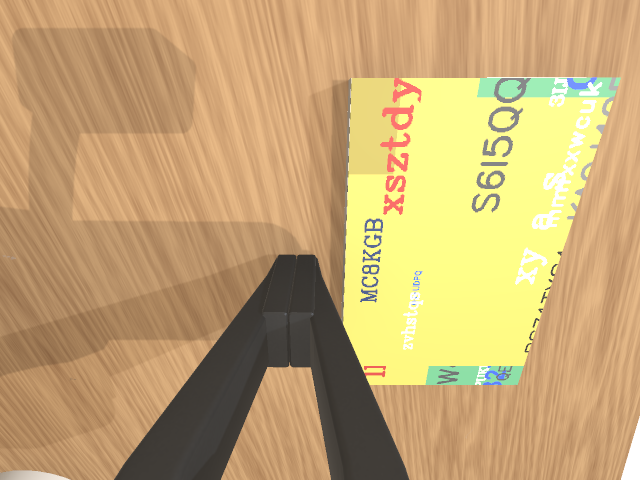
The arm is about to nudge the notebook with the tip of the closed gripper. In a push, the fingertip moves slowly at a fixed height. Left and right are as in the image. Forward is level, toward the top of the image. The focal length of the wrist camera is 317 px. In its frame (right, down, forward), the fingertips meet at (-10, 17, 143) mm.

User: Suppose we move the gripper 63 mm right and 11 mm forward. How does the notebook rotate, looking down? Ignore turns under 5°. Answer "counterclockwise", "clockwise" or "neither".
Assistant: neither
